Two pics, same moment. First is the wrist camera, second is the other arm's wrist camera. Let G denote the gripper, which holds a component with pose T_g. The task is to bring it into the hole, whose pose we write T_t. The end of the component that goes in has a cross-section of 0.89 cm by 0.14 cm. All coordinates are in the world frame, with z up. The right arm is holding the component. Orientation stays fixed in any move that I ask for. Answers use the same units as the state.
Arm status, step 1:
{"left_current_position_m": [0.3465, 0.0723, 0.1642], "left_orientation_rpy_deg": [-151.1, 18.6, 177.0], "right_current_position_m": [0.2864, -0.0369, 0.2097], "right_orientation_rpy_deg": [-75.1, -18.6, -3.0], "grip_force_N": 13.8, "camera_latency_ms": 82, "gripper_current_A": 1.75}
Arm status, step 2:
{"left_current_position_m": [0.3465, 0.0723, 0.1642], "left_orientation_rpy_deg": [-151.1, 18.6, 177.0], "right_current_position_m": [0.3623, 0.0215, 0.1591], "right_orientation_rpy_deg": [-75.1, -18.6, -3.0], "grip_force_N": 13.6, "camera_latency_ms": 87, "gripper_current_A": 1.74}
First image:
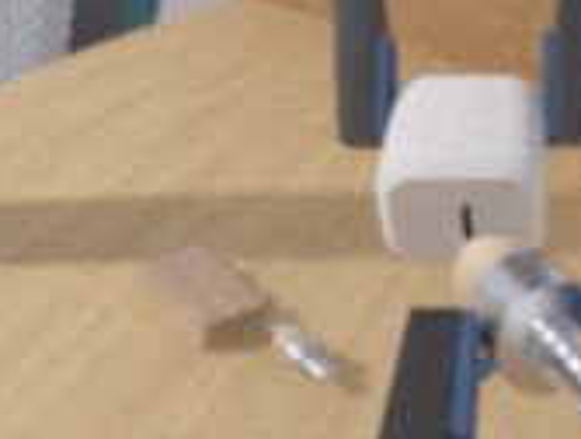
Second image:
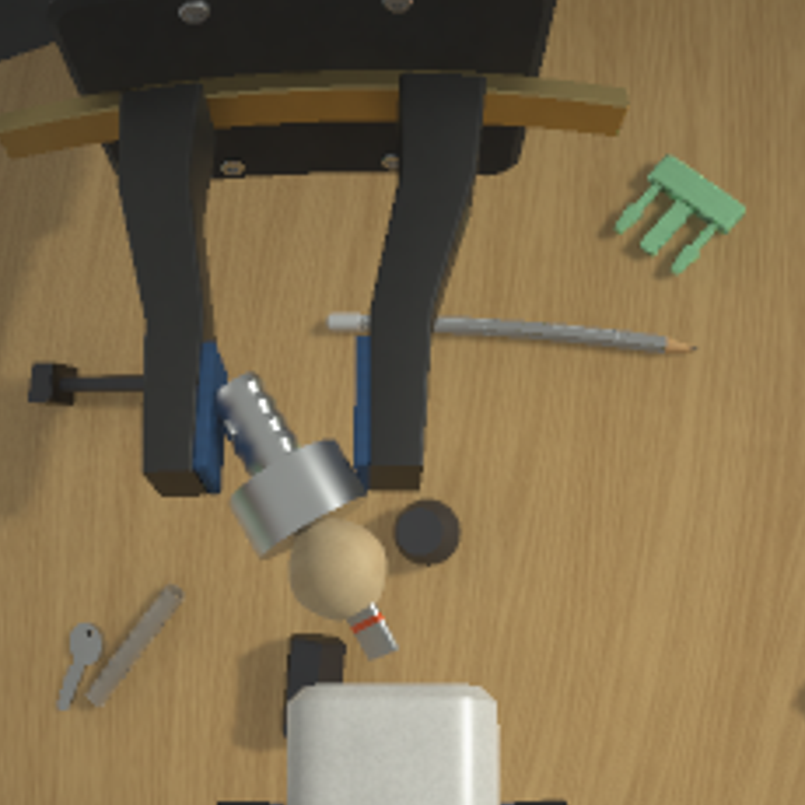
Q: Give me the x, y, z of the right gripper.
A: [0.3623, 0.0215, 0.1591]
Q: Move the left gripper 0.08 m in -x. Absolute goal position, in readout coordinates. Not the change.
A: [0.2665, 0.0723, 0.1642]
